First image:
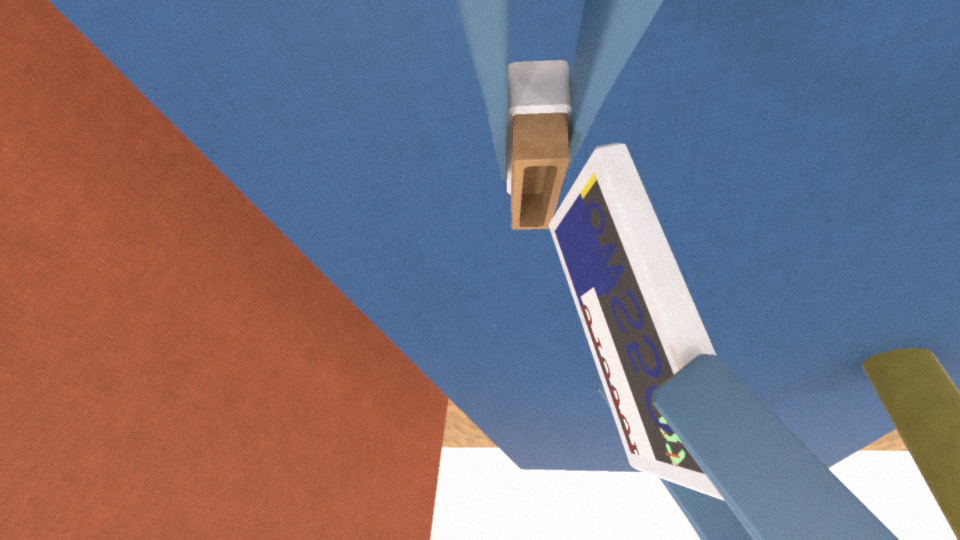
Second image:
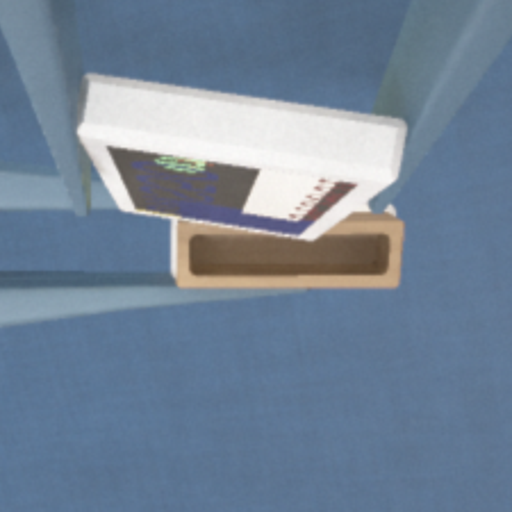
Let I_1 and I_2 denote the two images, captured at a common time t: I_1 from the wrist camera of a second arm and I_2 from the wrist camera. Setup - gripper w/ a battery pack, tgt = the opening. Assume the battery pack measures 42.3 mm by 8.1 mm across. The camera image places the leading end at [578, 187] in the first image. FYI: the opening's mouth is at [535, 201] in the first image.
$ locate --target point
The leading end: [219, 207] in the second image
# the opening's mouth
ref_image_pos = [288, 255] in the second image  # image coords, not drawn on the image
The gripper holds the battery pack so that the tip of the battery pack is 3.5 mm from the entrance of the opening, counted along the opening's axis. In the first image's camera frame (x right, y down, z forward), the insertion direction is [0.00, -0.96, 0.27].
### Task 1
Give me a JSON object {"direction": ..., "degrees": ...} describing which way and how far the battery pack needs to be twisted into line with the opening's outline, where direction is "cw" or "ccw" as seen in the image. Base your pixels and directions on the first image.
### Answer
{"direction": "ccw", "degrees": 9}
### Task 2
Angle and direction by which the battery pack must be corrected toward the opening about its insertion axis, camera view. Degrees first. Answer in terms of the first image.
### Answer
9° counterclockwise
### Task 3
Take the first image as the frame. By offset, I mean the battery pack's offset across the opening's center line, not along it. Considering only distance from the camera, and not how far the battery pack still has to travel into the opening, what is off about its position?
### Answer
It is too close to the camera
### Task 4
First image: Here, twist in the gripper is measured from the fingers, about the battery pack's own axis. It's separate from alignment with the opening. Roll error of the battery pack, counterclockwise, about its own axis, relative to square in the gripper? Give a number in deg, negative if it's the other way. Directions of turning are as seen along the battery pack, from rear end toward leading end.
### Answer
-10
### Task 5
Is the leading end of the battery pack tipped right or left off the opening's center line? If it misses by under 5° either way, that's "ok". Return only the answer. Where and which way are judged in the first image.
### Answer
Left
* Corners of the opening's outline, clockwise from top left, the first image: [524, 166], [558, 165], [543, 226], [518, 227]
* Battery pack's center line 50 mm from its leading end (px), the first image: [645, 364]
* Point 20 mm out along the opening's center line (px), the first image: [537, 260]
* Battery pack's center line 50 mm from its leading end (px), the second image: [229, 163]
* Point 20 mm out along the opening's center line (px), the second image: [298, 273]
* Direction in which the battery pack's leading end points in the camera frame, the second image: [0.09, -0.08, 0.99]
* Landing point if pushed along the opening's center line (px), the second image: [219, 205]
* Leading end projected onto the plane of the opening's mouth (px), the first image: [578, 176]
